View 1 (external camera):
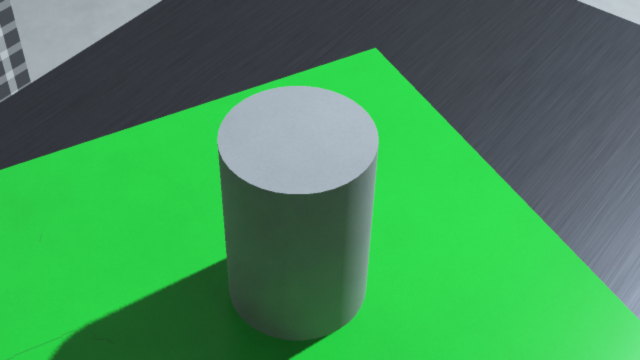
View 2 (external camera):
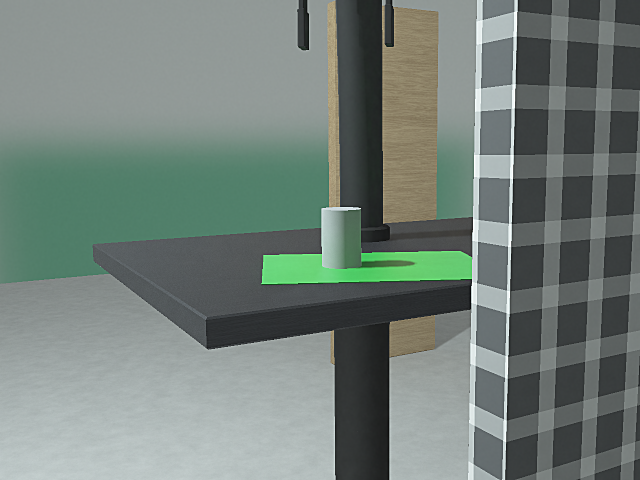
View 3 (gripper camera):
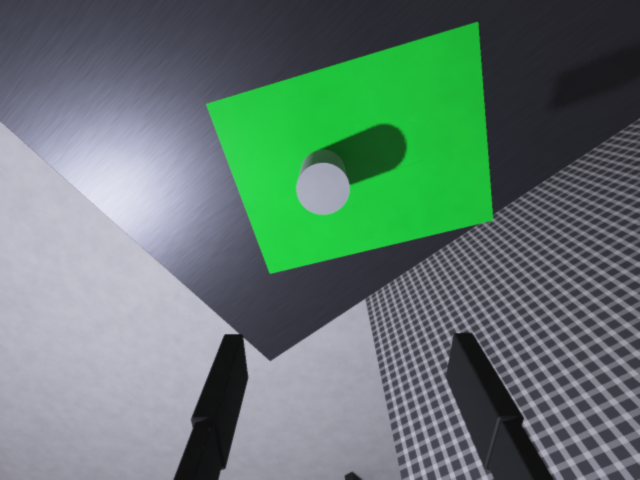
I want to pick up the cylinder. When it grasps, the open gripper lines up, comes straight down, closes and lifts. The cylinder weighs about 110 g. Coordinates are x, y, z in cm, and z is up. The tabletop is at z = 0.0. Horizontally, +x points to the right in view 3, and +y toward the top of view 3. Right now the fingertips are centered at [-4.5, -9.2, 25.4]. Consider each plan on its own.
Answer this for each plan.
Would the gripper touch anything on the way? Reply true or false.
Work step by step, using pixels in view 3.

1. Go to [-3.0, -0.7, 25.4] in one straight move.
Path of the gripper's tip: [347, 356] to [400, 160]
Height above the table: 25.4 cm to 25.4 cm
Nothing is in the way.
Answer: false

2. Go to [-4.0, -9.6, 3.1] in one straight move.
Path of the gripper's tip: [347, 356] to [337, 205]
Height above the table: 25.4 cm to 3.1 cm
Nothing is in the way.
Answer: false
